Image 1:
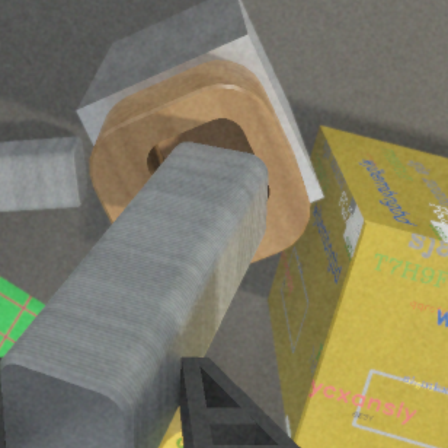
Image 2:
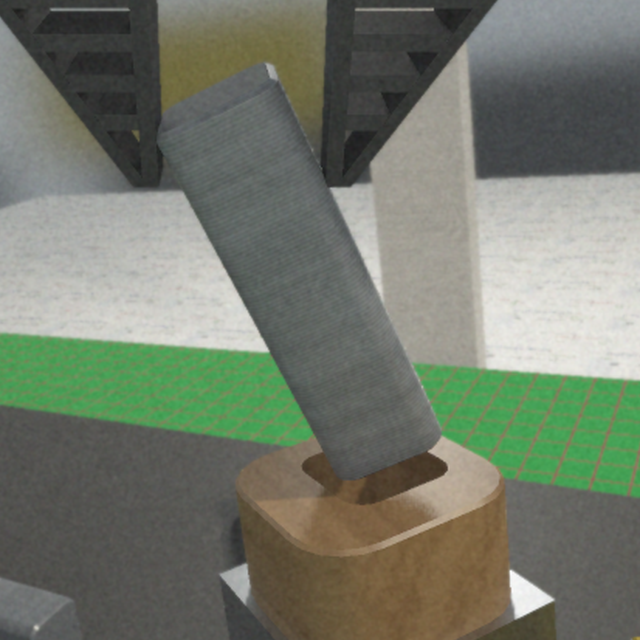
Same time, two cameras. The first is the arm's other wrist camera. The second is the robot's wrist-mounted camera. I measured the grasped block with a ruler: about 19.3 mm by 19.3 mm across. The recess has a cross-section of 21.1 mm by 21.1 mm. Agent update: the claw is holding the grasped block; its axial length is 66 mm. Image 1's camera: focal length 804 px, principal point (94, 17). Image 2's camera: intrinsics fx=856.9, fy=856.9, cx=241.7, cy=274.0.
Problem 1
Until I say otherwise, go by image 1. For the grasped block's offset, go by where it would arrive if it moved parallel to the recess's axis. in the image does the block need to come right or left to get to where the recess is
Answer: left
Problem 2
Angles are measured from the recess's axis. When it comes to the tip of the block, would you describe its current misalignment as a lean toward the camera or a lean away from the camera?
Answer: Toward
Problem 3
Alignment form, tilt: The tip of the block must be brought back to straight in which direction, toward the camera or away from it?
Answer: The tip must be brought back 7° away from the camera.
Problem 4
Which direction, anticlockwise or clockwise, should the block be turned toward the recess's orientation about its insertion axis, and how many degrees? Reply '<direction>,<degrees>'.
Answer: anticlockwise,27
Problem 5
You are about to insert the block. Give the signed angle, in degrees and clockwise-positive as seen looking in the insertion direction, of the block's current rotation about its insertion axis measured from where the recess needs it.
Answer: +27°
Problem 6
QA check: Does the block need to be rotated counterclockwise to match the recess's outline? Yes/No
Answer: Yes
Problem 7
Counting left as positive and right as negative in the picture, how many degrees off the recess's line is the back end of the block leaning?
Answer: 19°
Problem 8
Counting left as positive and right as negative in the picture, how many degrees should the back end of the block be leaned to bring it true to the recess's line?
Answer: -19°
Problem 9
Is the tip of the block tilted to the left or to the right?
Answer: The tip is tilted to the right.
